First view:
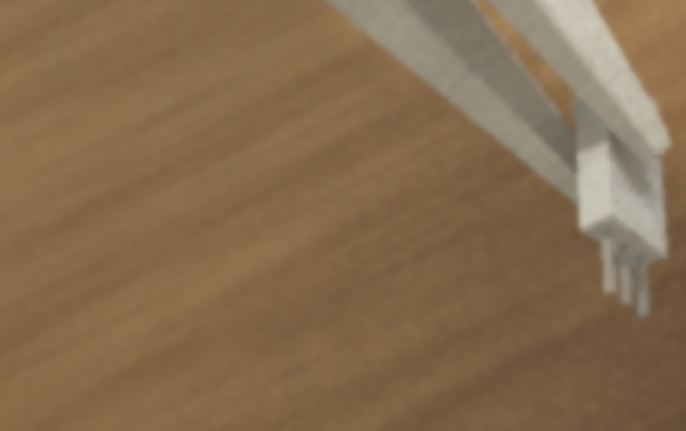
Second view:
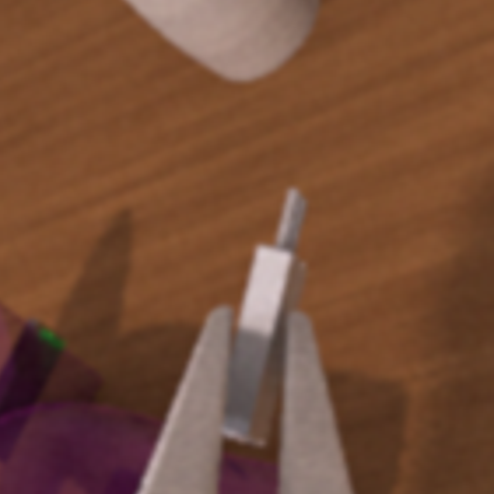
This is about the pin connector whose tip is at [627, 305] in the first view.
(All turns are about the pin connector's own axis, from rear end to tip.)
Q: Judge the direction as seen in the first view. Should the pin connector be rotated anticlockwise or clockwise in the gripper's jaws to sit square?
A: anticlockwise
